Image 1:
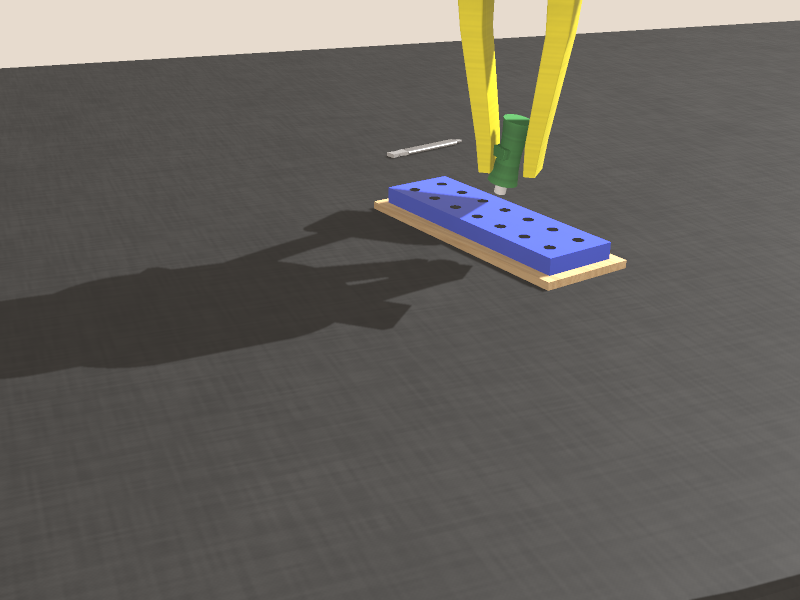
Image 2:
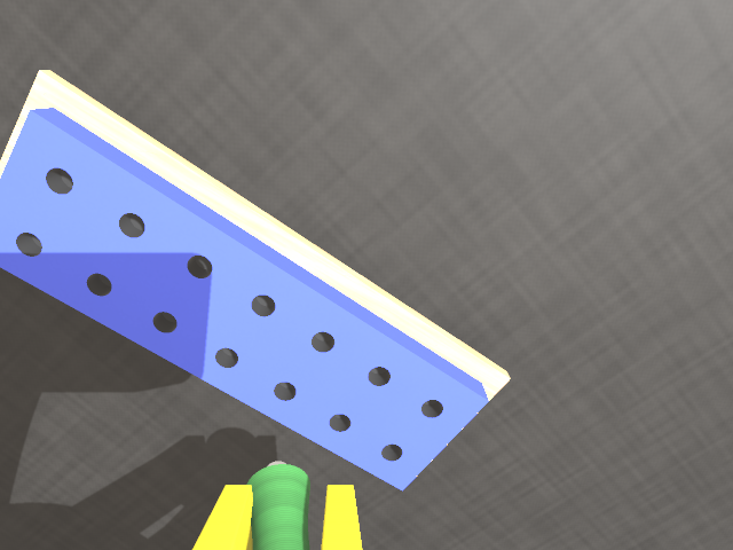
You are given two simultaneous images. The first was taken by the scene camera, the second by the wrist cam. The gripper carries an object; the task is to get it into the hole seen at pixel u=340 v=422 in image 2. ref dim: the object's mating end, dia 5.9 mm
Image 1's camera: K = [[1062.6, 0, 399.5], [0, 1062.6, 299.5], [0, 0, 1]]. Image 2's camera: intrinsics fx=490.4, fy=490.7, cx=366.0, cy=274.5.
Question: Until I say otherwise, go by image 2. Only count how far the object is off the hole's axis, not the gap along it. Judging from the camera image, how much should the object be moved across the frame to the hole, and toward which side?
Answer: 14.6 mm toward the right
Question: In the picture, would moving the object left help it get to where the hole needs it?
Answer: No
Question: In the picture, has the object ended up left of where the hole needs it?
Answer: Yes
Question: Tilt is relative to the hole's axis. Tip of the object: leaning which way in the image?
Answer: Left
